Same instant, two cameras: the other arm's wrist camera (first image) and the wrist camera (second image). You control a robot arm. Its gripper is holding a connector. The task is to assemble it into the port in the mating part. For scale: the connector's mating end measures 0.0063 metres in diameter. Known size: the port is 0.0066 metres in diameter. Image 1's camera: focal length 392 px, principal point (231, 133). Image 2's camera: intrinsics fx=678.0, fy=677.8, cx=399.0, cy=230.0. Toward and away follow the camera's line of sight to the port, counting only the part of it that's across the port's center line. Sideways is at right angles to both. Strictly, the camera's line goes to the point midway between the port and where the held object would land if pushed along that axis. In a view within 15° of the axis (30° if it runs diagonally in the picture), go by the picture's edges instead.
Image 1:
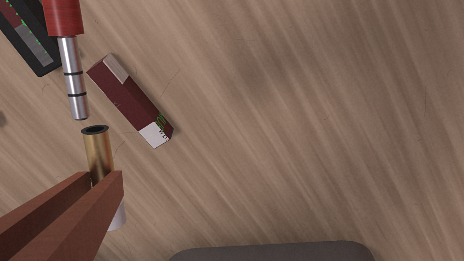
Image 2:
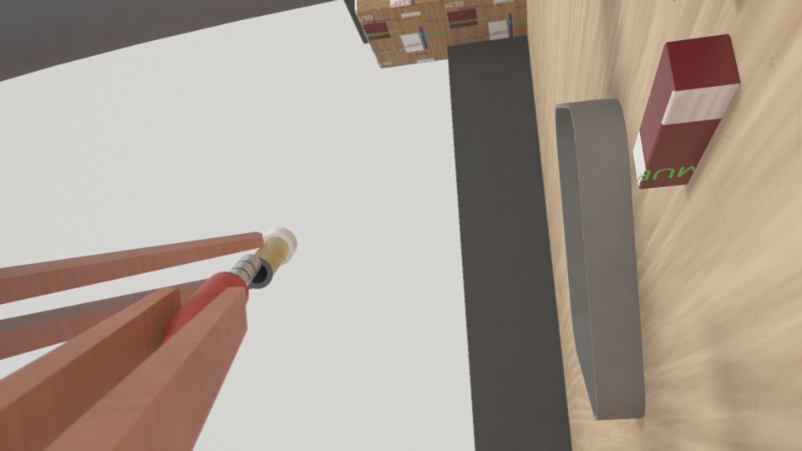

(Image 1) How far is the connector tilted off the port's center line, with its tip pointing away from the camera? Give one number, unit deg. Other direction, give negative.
-1
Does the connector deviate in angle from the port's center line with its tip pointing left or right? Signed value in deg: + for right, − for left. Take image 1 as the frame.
-1
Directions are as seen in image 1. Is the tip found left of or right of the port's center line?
left
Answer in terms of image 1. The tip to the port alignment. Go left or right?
right
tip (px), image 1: (81, 118)
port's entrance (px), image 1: (94, 129)
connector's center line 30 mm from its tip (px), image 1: (66, 34)
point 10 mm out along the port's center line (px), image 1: (90, 103)
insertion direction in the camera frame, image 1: [0.04, 0.94, 0.35]
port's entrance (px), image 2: (256, 273)
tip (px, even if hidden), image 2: (250, 263)
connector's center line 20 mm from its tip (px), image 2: (235, 282)
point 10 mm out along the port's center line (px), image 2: (249, 282)
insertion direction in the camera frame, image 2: [0.01, -0.20, 0.98]
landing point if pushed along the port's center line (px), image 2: (253, 259)
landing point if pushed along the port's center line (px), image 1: (83, 129)
